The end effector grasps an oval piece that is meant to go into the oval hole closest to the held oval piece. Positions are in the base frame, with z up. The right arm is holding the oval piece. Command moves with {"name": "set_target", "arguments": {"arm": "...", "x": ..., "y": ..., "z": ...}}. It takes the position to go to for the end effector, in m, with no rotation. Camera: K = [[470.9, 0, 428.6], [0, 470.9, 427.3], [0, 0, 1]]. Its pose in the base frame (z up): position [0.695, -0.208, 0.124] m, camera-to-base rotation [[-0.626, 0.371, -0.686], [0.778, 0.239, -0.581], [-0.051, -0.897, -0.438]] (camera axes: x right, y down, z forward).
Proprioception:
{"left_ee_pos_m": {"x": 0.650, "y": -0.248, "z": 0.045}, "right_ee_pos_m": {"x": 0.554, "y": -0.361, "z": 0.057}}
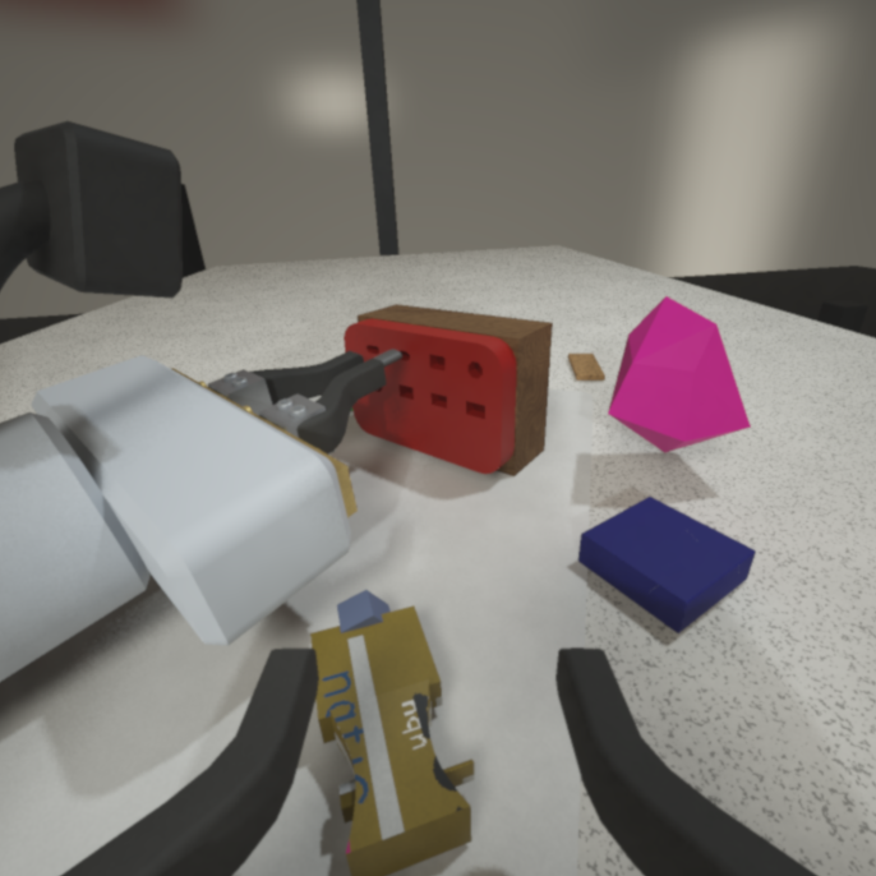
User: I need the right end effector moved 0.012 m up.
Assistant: {"name": "set_target", "arguments": {"arm": "right", "x": 0.554, "y": -0.361, "z": 0.069}}
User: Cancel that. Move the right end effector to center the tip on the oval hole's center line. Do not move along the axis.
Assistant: {"name": "set_target", "arguments": {"arm": "right", "x": 0.554, "y": -0.361, "z": 0.055}}
